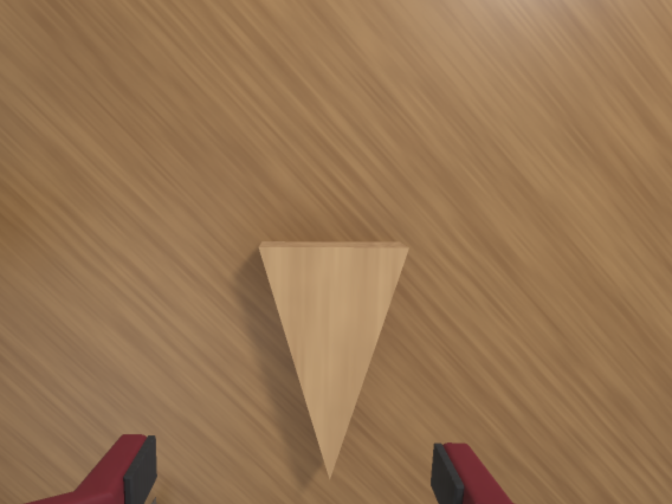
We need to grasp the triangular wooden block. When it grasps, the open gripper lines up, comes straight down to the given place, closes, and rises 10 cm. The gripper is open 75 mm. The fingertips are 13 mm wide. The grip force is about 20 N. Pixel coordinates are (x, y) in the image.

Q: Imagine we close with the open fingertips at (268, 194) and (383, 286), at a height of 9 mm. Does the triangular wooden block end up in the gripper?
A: No
